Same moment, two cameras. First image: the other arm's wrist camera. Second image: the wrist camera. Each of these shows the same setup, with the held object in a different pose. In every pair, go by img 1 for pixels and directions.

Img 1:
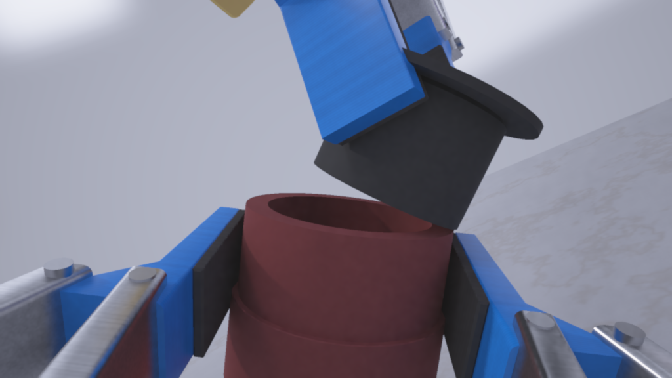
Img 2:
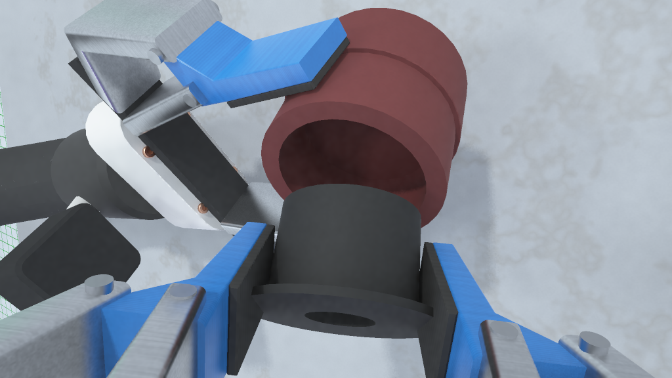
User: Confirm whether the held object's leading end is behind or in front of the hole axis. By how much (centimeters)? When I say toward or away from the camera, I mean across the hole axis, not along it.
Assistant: in front, 0.18 cm

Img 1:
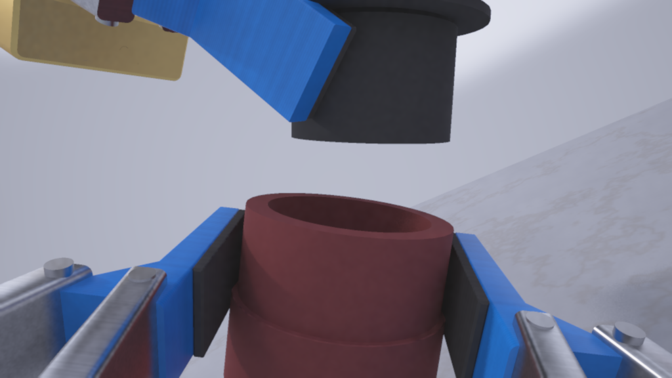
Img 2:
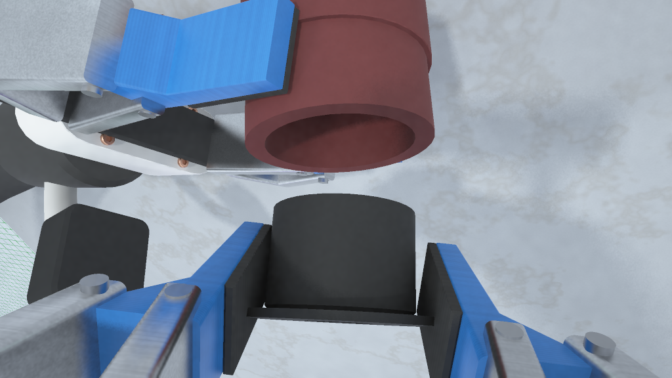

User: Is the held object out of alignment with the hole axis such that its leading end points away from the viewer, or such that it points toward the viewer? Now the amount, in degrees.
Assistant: away, 3 degrees

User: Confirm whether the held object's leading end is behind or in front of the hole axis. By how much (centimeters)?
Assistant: in front, 0.14 cm

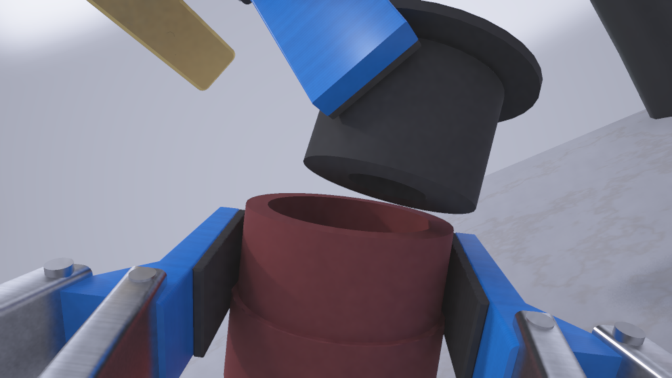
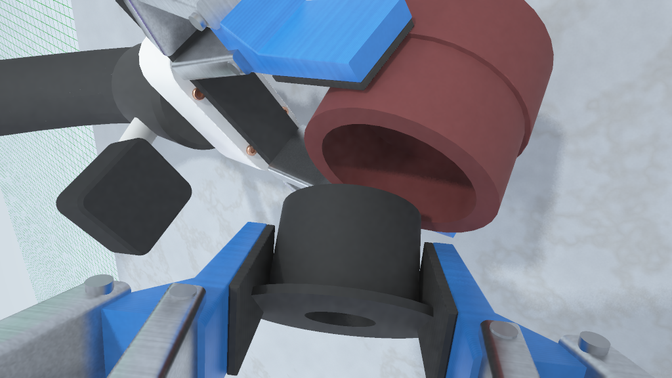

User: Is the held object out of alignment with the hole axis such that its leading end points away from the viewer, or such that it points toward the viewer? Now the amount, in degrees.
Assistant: toward, 17 degrees

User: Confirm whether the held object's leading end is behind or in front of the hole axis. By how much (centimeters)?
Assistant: in front, 1.39 cm

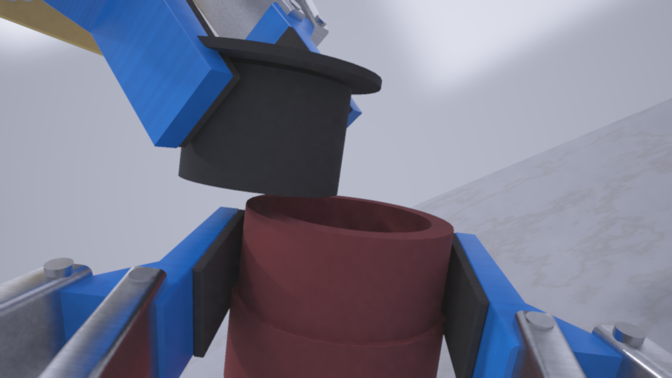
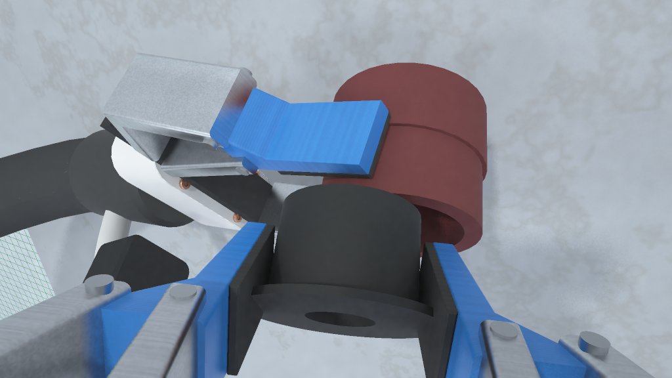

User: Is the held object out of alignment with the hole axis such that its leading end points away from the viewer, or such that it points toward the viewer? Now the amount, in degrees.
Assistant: toward, 2 degrees

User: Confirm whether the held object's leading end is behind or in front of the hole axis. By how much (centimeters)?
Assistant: in front, 0.15 cm

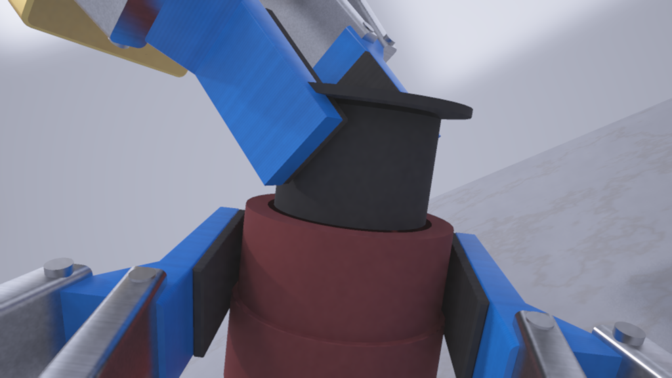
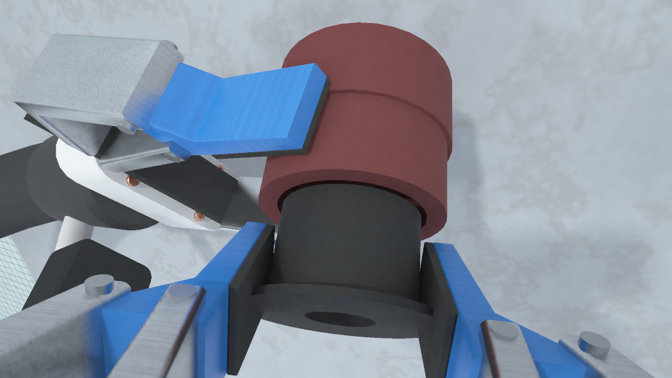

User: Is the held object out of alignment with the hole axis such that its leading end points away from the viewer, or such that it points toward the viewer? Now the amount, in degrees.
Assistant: 0 degrees

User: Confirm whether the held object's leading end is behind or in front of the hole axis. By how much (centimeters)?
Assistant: 0.00 cm
